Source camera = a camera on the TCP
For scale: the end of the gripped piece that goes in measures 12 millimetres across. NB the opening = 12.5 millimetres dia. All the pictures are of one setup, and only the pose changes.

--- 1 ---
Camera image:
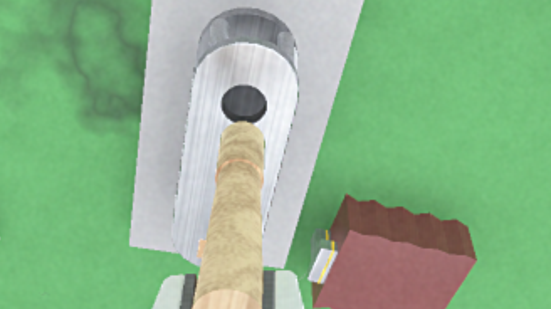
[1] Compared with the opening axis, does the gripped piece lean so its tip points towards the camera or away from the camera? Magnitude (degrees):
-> 6° away
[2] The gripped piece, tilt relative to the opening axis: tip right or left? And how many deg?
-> 1° right
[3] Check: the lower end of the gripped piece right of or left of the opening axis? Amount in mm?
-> 0 mm
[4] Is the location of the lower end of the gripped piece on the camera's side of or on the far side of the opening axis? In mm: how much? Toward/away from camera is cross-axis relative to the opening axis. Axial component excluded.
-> 0 mm
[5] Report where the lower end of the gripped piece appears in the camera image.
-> [242, 141]
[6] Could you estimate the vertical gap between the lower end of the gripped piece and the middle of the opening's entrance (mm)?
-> 18

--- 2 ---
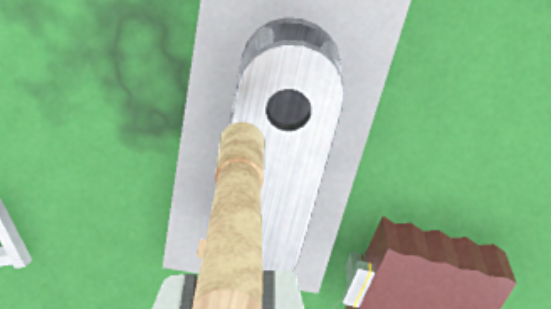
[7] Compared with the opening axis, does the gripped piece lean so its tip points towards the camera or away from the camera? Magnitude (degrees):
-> 0°
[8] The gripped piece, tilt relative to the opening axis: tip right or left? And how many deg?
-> 0°
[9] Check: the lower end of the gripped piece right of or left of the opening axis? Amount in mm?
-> 12 mm left
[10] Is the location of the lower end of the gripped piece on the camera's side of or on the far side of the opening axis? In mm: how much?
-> 1 mm to the far side
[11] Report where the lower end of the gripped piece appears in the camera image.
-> [242, 141]
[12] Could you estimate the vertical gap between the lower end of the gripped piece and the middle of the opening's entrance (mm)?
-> 16

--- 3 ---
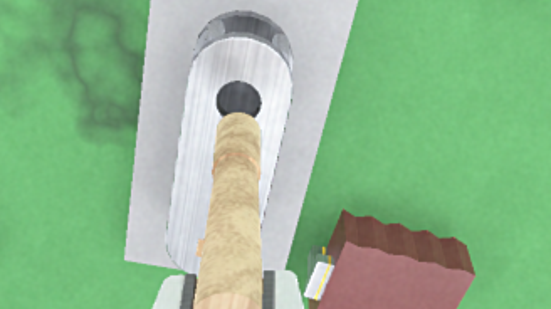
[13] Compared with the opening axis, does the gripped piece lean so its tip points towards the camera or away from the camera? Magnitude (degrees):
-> 3° towards
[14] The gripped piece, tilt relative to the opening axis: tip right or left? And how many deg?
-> 1° left
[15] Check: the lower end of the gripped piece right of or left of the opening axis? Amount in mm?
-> 1 mm right
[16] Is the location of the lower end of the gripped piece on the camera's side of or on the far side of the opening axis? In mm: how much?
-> 1 mm to the camera's side
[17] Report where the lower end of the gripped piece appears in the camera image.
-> [238, 131]
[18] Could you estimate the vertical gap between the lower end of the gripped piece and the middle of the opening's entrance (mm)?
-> 20

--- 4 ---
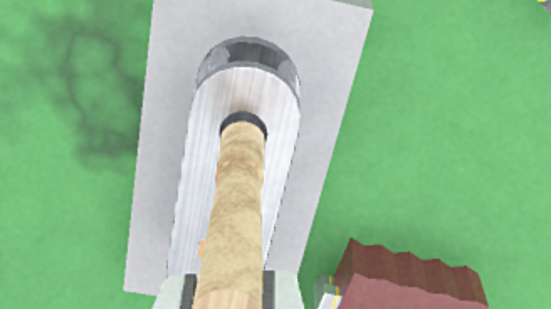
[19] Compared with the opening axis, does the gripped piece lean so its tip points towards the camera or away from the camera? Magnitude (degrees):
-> 0°
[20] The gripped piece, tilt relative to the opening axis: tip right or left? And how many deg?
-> 0°
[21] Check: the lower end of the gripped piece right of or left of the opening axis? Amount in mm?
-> 0 mm
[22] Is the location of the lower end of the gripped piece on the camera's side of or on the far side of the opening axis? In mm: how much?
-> 0 mm
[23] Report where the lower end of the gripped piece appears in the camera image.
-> [242, 141]
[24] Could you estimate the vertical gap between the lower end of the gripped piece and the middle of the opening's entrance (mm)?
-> 4

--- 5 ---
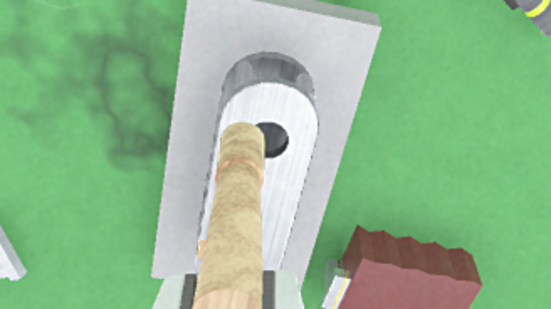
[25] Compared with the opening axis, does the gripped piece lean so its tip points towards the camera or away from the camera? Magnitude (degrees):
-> 3° away
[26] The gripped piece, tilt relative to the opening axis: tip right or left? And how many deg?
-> 2° right
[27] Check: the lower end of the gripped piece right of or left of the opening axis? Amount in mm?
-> 7 mm left
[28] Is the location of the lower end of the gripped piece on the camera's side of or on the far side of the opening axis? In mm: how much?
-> 15 mm to the camera's side
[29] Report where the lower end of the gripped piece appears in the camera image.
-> [242, 141]
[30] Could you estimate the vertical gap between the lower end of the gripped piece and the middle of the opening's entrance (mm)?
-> 25

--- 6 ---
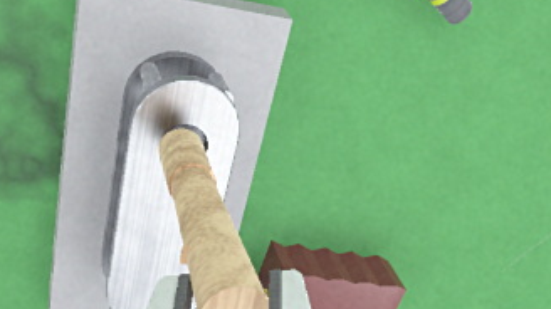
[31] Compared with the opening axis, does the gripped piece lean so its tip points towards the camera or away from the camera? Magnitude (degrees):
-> 0°
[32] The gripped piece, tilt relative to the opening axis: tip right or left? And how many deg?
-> 0°
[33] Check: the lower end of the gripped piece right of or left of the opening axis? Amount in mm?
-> 1 mm left
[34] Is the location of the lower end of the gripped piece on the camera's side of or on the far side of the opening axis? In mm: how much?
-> 3 mm to the camera's side
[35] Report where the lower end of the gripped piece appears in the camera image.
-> [180, 148]
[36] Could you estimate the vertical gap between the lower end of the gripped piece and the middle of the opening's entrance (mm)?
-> 7

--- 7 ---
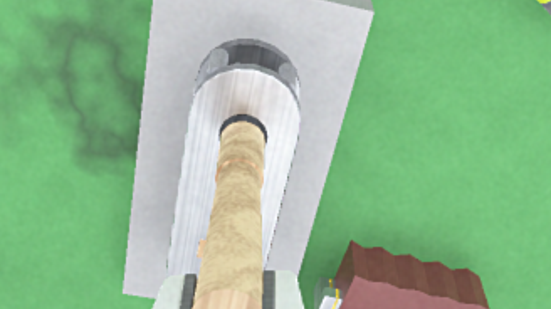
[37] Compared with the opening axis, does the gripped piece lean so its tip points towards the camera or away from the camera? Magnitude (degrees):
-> 0°
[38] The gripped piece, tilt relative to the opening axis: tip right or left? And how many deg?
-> 0°
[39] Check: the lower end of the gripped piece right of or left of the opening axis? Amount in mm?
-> 0 mm
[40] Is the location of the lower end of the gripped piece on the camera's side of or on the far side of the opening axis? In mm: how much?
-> 0 mm
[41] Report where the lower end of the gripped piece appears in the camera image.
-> [242, 141]
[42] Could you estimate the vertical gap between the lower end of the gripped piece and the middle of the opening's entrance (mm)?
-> 3
